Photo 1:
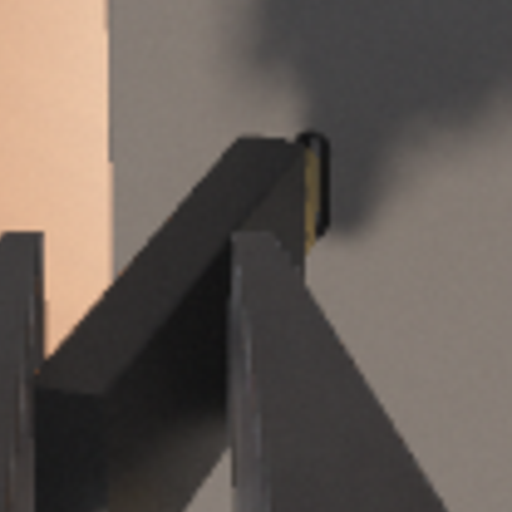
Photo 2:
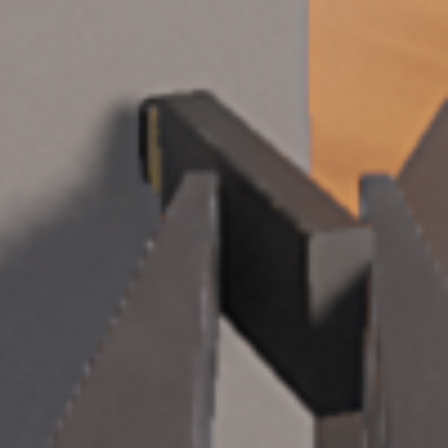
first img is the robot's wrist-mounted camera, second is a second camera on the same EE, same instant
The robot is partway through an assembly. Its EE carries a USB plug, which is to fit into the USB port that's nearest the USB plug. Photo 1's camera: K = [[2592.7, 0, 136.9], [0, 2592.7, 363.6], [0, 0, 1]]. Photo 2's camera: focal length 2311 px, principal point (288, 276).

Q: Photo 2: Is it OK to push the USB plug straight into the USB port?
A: Yes. It's lined up and straight, so guide it straight in.
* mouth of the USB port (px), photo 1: (311, 185)
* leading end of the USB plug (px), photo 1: (300, 198)
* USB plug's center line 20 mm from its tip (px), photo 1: (215, 311)
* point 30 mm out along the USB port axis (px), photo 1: (180, 359)
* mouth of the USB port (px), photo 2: (153, 140)
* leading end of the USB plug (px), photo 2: (162, 148)
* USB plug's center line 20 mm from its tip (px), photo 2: (229, 213)
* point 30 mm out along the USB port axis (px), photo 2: (255, 241)
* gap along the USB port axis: 2.6 mm
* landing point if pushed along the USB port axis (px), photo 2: (154, 141)
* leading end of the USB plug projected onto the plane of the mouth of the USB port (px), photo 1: (310, 185)
